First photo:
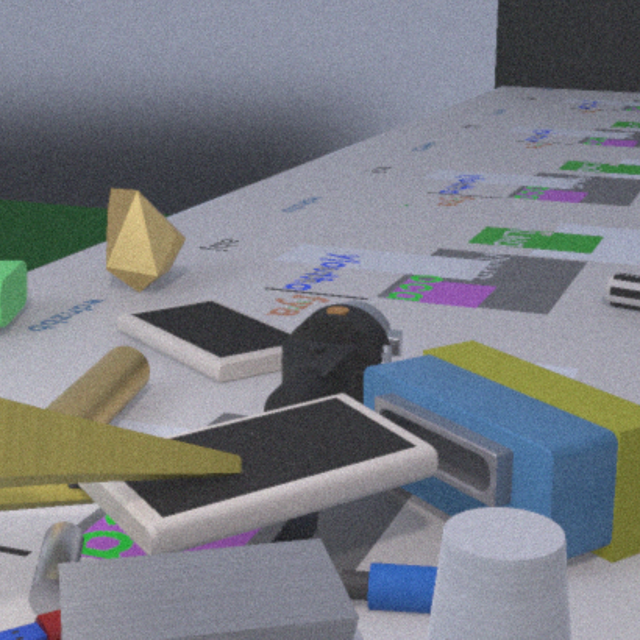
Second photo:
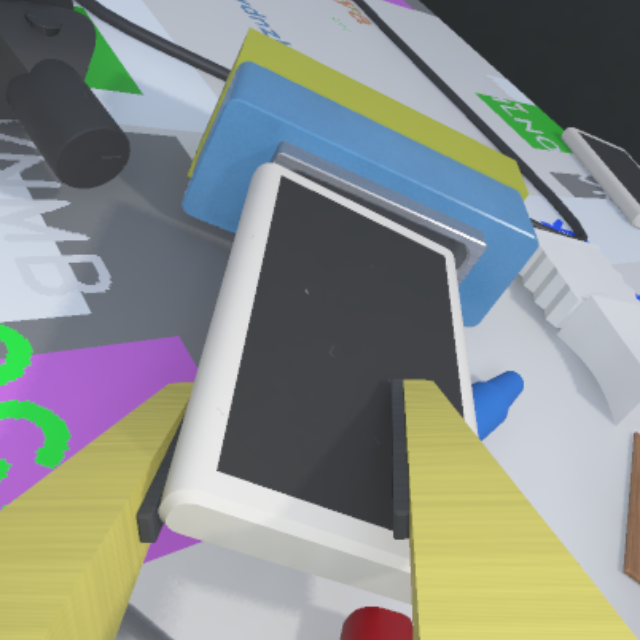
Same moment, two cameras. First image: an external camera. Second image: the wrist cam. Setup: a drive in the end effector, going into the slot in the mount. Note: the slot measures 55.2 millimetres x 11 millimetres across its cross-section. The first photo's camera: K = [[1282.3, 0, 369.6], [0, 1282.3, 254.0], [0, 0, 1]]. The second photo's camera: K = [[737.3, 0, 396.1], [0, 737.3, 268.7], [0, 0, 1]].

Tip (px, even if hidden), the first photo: (388, 432)
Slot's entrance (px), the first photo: (430, 449)
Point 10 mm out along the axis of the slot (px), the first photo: (404, 455)
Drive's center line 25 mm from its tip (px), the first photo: (319, 450)
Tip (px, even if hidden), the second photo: (356, 220)
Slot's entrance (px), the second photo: (374, 226)
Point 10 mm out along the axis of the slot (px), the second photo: (375, 247)
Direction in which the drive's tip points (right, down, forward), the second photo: [-0.02, -0.60, 0.80]
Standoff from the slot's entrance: 10.6 mm
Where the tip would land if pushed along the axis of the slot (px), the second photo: (356, 198)
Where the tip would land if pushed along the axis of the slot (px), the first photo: (415, 425)
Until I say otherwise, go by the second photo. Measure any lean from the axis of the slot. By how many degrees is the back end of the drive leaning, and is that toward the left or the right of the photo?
2°, toward the left.
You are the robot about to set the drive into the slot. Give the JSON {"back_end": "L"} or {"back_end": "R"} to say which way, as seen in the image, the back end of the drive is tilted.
{"back_end": "L"}
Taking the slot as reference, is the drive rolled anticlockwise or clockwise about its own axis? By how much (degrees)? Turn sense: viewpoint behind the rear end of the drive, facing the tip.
2° clockwise
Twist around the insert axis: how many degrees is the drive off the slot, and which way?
2°, clockwise
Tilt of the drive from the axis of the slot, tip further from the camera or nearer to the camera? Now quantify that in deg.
1° nearer
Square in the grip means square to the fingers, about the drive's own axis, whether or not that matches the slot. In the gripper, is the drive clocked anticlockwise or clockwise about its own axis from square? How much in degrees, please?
31° clockwise
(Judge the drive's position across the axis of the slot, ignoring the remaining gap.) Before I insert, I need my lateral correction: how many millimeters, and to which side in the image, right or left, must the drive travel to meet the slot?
4.3 mm, right
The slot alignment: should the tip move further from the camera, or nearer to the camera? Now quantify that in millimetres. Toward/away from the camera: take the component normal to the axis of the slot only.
8.5 mm further
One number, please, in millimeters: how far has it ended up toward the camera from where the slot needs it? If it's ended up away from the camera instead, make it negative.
+8.5 mm
